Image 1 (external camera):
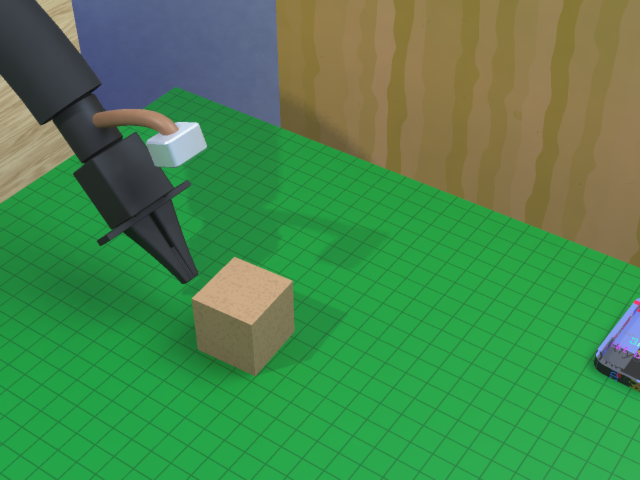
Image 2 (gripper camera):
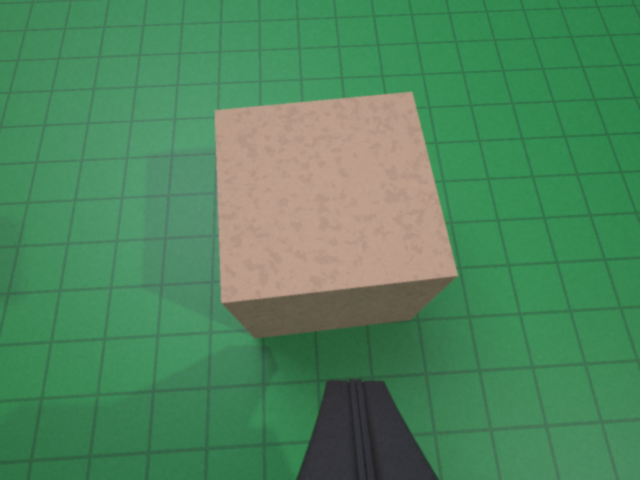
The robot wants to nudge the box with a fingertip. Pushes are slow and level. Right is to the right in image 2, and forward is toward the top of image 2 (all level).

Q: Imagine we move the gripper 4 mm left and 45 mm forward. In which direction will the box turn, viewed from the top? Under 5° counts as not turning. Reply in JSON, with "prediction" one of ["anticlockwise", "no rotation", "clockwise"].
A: {"prediction": "no rotation"}

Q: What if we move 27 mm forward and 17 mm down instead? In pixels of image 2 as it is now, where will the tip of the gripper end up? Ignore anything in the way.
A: (347, 305)

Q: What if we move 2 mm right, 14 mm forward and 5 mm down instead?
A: (359, 343)

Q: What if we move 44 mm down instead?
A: (345, 395)

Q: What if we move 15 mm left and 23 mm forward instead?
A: (301, 307)

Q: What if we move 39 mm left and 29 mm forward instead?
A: (218, 287)
